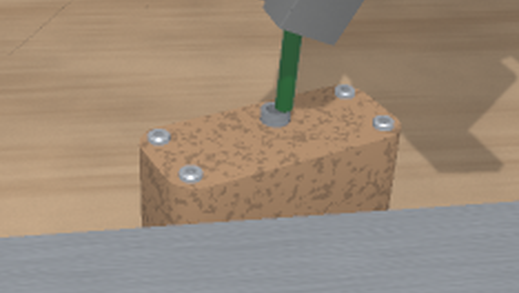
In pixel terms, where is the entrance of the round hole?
(275, 109)

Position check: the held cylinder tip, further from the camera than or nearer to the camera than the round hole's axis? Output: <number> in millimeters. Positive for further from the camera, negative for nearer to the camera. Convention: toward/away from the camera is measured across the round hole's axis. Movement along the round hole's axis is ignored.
-1.8

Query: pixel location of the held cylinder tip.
(283, 109)

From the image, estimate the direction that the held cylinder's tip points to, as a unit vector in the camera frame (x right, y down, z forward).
[-0.08, 0.76, 0.65]

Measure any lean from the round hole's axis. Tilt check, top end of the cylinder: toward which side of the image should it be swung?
Left

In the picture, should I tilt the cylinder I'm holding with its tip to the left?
No

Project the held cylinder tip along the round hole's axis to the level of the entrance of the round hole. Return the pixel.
(283, 113)

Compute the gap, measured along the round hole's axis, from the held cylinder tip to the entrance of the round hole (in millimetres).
1.2

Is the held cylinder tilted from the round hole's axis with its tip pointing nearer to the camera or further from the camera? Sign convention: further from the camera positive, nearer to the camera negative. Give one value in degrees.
5

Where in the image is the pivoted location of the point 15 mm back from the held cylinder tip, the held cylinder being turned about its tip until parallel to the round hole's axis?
(287, 55)
